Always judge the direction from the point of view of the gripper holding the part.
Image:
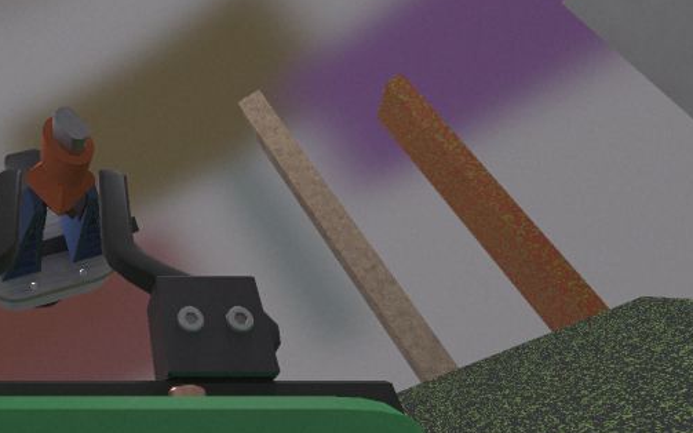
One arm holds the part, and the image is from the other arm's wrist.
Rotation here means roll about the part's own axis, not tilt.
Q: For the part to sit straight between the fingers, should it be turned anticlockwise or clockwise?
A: Anticlockwise

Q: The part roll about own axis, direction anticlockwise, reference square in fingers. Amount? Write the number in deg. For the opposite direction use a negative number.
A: -27
